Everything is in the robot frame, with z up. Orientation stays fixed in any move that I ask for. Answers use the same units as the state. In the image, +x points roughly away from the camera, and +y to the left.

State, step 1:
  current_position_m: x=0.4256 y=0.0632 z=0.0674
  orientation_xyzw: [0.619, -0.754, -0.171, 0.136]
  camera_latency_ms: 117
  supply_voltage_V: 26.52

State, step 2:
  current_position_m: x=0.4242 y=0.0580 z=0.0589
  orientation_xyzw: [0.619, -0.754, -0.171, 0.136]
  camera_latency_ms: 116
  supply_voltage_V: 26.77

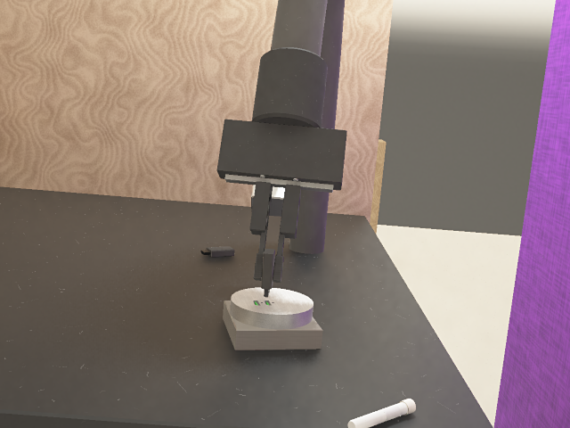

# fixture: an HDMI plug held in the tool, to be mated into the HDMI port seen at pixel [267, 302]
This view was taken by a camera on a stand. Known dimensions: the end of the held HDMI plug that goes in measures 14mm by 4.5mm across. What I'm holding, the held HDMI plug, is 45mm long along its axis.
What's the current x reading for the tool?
0.4242

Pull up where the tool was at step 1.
x=0.4256 y=0.0632 z=0.0674

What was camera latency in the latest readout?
116 ms

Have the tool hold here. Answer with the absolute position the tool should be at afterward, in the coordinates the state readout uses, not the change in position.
x=0.4242 y=0.0580 z=0.0589
